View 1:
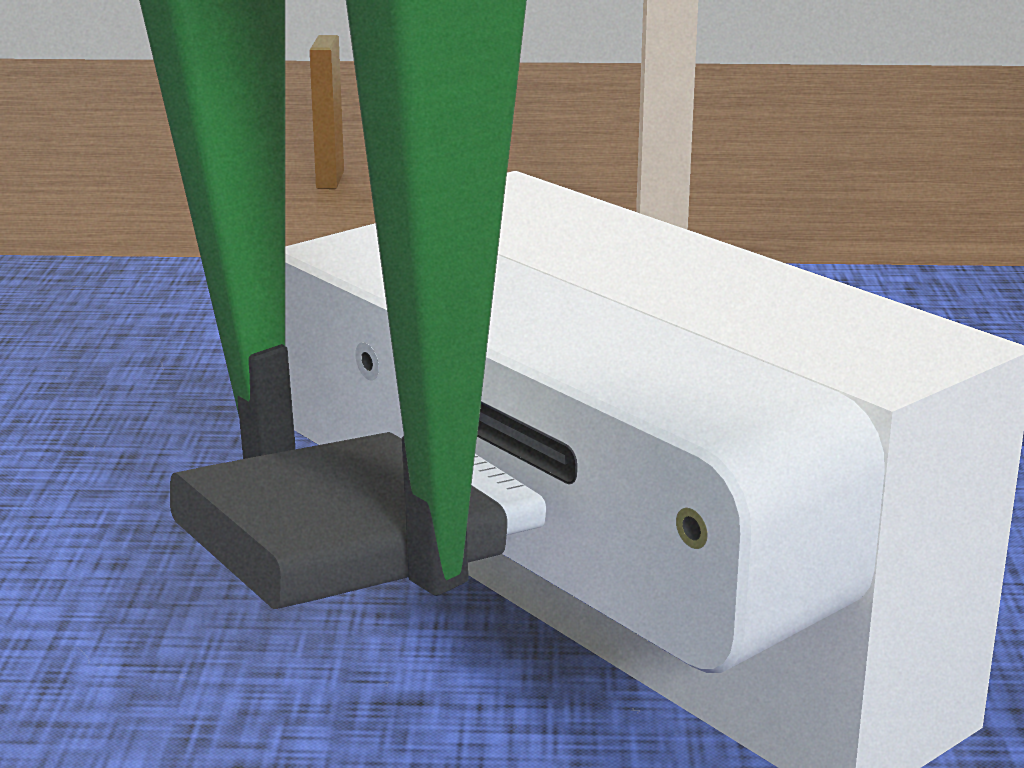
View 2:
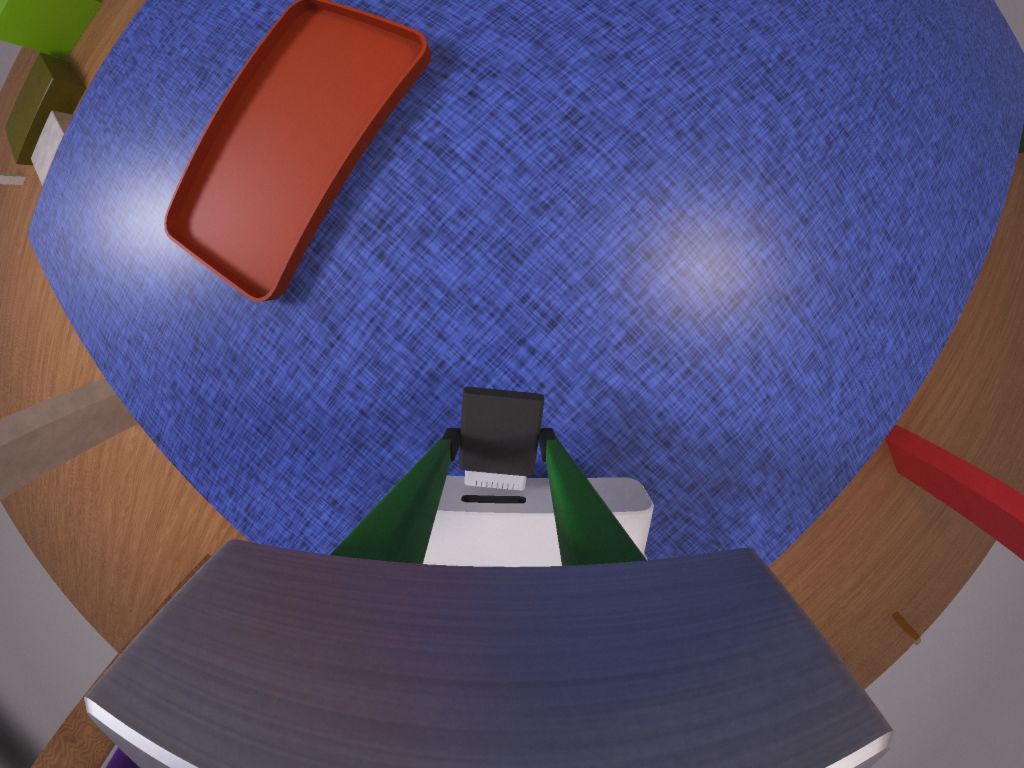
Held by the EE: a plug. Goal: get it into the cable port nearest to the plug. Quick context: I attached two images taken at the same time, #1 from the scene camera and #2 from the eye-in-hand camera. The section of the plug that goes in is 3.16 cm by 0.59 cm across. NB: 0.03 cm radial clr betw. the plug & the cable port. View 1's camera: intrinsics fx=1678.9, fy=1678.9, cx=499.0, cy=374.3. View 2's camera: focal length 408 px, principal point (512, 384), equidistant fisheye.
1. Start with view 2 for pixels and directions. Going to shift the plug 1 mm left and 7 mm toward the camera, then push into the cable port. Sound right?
Not yet. Swing the plug's back end 4° left and 6° away from the camera, pivoting on its leading end. Then make that move, and slide it straight in.

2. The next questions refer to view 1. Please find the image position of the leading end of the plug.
(492, 479)

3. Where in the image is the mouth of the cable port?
(512, 436)

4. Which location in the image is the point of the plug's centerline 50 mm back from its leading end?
(232, 535)

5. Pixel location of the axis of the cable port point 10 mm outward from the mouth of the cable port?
(468, 452)

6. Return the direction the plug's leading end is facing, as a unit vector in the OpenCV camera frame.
[0.81, -0.14, 0.57]

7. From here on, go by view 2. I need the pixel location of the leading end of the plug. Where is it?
(494, 485)

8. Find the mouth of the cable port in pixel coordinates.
(493, 499)

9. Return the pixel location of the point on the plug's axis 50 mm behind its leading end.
(503, 397)

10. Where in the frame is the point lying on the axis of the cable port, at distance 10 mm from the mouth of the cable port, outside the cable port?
(493, 482)

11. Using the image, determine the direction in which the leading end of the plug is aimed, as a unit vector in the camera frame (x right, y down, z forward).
[-0.10, 0.93, 0.35]

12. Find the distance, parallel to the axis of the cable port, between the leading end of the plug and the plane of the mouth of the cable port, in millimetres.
4 mm

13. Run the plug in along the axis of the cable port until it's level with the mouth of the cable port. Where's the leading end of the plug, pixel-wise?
(494, 492)

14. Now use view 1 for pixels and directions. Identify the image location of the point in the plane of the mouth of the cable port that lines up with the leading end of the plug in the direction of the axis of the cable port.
(511, 472)

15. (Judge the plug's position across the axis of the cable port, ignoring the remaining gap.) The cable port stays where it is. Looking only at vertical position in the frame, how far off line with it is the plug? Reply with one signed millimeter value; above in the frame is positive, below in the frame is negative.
-6 mm
